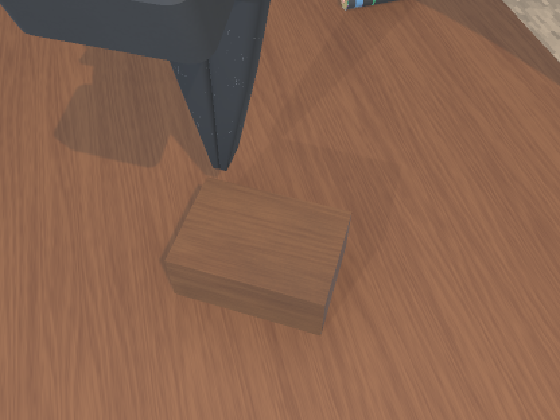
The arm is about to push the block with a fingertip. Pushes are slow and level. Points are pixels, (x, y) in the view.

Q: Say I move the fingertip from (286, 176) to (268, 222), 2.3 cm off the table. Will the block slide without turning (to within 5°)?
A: Yes
